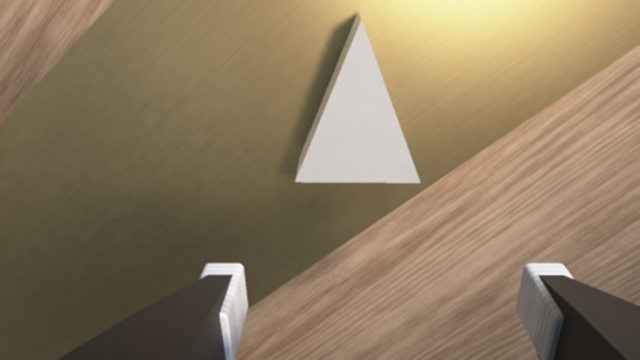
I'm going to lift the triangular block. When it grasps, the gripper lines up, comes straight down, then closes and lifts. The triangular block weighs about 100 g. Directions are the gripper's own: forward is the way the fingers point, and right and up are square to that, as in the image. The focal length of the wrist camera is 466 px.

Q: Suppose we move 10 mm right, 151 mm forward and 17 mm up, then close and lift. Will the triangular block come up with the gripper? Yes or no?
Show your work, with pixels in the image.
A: Open fingertips: [311, 84] and [444, 82]
Their height above the table: 17 mm
Way in: clear.
The fingers overlap it by 23 mm from their tips.
Width at the pads: 33 mm
Once gripped, the pads press on it about 20° from head-on.
Weight: about 100 g
Center of mass: [357, 121], 20 mm horizontally from the middle of where it's gripped
The pads can hold that.
Answer: Yes

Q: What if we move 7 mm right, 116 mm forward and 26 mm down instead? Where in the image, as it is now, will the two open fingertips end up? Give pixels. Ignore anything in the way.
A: [304, 184] and [444, 183]
